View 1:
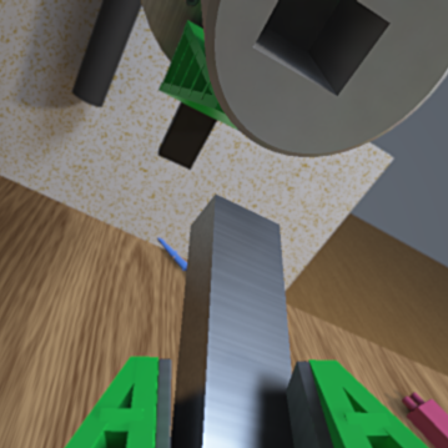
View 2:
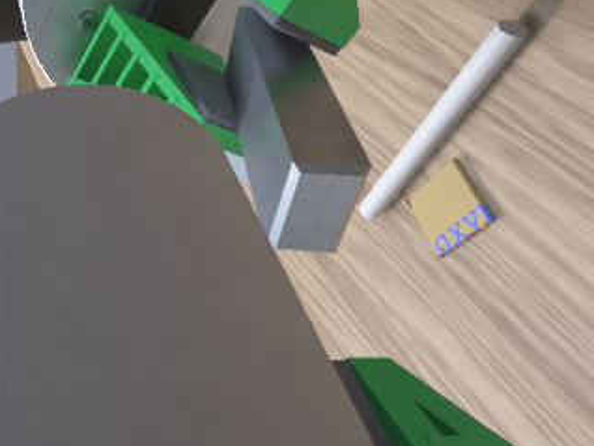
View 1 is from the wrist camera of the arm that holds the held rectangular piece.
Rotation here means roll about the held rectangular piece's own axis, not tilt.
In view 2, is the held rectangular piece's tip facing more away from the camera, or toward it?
toward
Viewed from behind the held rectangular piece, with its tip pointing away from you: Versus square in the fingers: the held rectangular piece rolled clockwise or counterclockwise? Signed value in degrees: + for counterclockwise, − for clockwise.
-26
